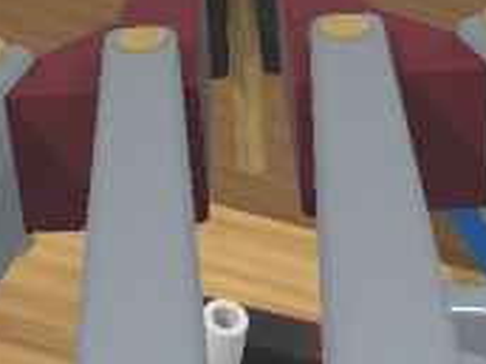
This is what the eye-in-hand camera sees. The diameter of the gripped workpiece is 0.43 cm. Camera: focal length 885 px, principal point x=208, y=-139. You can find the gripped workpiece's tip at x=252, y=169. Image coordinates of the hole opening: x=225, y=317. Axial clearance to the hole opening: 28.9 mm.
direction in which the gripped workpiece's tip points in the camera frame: [0.07, 0.95, 0.29]
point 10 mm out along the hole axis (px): x=234, y=268
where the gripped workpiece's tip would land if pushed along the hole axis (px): x=225, y=317
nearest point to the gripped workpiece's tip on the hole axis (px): x=252, y=169

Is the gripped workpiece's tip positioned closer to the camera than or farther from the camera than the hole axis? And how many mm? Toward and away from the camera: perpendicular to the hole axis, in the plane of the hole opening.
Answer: 0.0 mm

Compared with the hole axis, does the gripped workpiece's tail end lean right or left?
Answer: left
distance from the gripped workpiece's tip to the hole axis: 0.0 mm
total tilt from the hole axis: 12°
